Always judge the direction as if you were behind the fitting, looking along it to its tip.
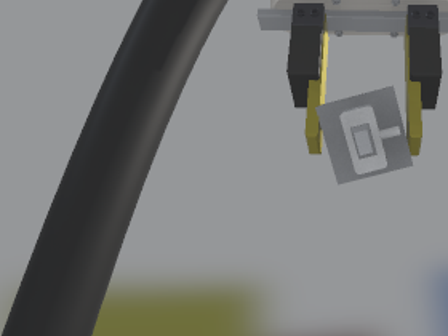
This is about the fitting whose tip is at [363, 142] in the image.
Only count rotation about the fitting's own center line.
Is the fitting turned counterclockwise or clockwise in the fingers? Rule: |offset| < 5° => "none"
clockwise

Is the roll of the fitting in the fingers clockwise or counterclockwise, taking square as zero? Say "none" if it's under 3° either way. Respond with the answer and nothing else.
clockwise
